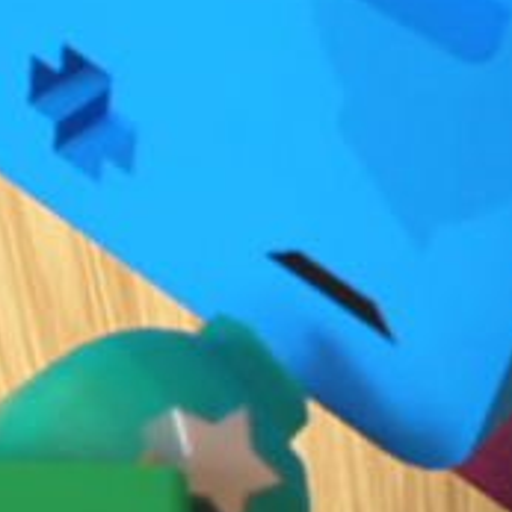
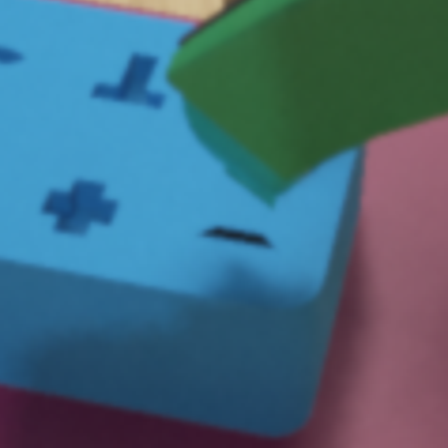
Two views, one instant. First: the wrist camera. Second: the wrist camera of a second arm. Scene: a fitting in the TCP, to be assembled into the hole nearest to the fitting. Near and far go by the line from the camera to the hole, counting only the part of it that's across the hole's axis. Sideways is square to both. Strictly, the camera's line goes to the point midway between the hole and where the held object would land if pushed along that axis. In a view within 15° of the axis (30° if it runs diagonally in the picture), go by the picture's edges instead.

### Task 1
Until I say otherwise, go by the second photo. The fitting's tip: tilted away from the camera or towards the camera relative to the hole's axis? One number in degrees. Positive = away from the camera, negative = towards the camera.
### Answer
2

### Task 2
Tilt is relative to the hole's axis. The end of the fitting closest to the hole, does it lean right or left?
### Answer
It leans left.

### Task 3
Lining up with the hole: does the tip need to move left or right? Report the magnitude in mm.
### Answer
Left, 2.1 mm

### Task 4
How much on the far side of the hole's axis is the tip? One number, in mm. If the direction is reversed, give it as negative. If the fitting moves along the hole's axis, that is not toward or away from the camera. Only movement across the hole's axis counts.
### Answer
0.7

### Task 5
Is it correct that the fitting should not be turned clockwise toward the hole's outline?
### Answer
Yes

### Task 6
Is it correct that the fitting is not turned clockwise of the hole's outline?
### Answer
No
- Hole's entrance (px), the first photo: (332, 287)
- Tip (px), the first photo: (271, 361)
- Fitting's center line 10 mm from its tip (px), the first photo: (191, 444)
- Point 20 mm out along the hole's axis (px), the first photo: (162, 429)
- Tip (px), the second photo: (252, 189)
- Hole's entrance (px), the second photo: (238, 235)
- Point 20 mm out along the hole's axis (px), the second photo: (239, 149)
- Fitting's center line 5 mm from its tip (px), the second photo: (255, 168)
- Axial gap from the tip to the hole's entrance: 10.3 mm
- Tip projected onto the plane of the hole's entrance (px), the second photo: (251, 232)
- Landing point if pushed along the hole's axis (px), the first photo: (355, 290)

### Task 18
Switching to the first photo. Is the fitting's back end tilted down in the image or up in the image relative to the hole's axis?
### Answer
Down

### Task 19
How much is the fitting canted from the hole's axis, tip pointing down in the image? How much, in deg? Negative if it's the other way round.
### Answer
-5

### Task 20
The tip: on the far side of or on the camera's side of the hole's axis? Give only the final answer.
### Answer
Camera's side

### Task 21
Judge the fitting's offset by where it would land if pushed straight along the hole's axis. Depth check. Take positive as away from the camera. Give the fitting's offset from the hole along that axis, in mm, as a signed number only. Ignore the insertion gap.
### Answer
-1.9
